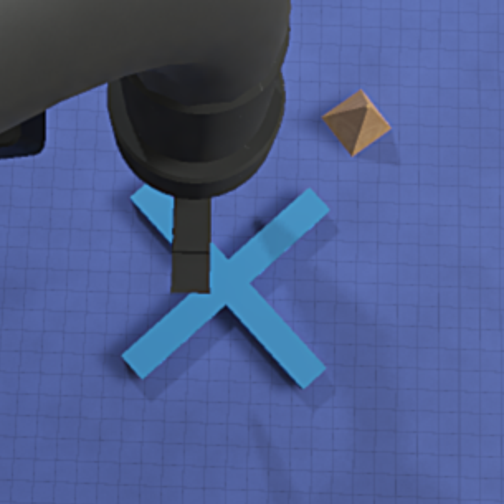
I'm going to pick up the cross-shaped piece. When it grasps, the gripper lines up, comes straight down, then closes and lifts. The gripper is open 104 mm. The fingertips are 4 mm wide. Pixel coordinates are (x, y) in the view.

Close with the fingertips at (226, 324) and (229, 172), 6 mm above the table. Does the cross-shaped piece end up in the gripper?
Yes
